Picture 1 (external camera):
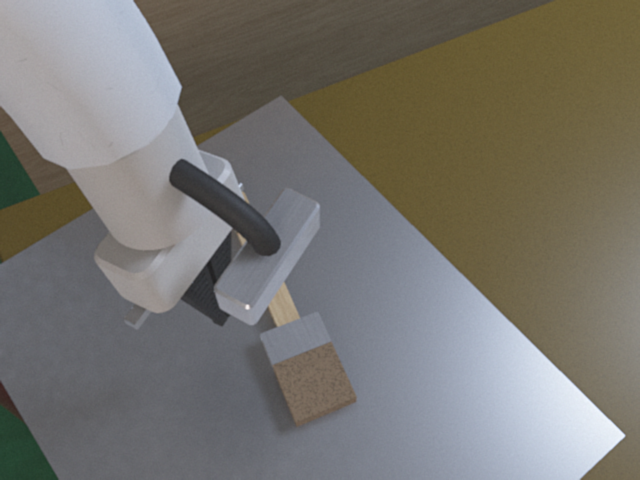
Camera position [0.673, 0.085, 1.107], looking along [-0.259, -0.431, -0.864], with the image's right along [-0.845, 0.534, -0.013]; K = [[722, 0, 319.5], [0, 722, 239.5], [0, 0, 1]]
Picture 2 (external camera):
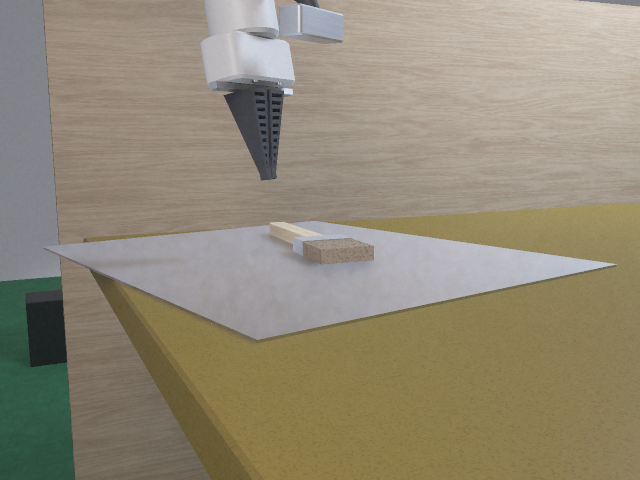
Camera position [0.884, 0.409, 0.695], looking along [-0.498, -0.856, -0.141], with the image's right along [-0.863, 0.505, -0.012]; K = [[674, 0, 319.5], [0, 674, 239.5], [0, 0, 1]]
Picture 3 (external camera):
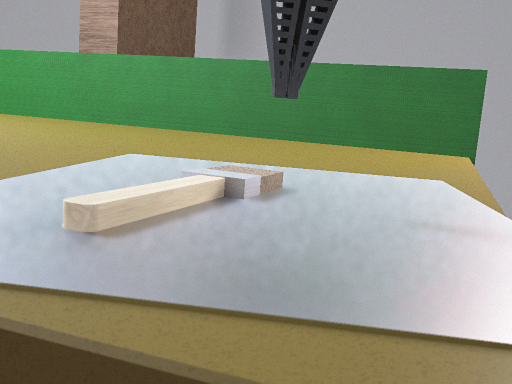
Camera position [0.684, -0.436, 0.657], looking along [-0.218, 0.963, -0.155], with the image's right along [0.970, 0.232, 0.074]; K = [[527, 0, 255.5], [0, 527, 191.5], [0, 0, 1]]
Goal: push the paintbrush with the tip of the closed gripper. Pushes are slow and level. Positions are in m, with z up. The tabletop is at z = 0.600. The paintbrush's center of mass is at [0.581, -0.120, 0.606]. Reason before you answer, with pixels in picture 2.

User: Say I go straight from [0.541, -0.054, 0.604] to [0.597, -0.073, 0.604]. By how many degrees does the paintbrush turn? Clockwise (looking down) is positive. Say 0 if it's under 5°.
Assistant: Center of mass: [314, 242]
Path: [393, 249] to [326, 252]
Looking along the push, its line passes 0.050 m left of the center of mass.
Pushing on the left turns it clockwise.
Answer: 18
